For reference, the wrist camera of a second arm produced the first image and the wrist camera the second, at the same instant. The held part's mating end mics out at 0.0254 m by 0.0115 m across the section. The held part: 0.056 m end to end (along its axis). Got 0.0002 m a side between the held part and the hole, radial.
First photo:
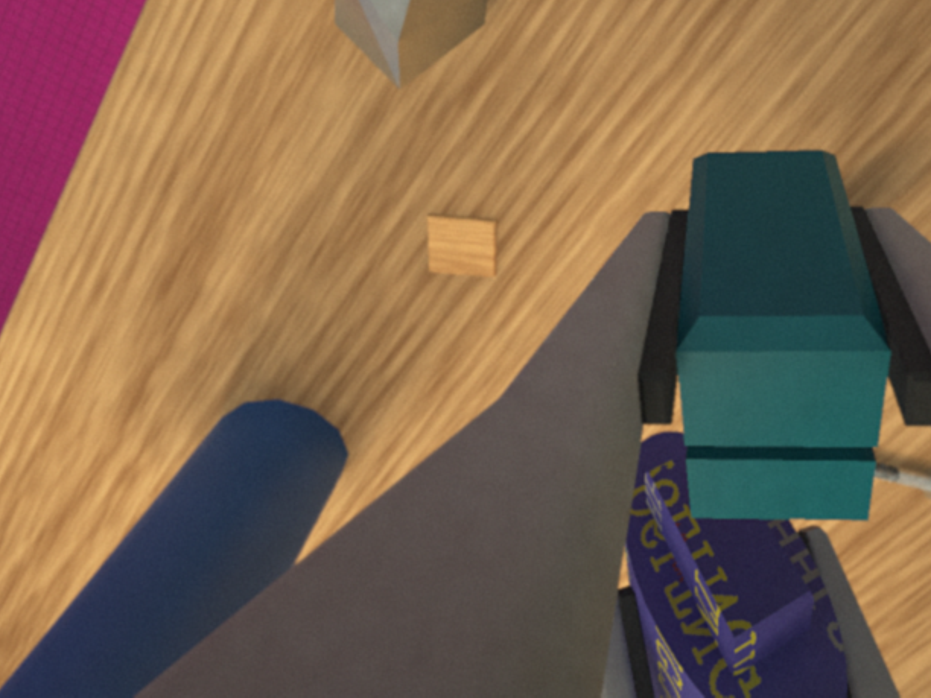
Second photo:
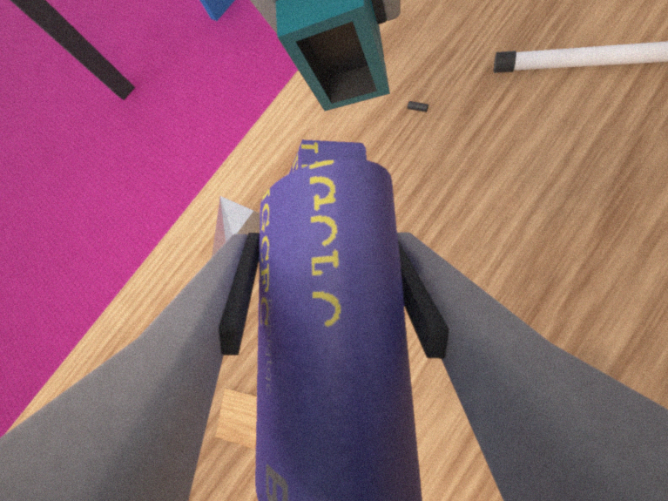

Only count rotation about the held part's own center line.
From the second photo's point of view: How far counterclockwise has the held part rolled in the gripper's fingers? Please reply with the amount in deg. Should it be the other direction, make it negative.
-10
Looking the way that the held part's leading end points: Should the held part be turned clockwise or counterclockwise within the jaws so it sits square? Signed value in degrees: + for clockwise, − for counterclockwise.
-10
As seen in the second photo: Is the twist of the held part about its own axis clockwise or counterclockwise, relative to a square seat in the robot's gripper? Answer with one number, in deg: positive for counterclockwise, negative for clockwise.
-10
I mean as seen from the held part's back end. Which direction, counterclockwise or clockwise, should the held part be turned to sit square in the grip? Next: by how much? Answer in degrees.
Counterclockwise, 10 deg
